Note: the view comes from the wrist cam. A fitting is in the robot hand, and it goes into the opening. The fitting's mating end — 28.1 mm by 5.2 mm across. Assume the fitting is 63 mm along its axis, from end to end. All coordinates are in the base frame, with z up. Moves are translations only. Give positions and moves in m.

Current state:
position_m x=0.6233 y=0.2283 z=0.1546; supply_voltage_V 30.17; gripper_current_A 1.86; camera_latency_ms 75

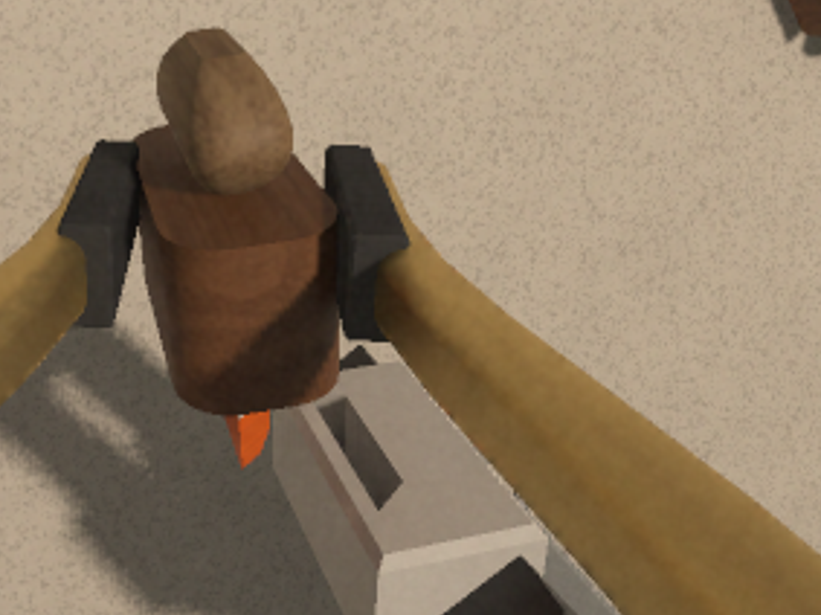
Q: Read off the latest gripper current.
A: 1.86 A

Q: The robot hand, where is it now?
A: x=0.6233 y=0.2283 z=0.1546
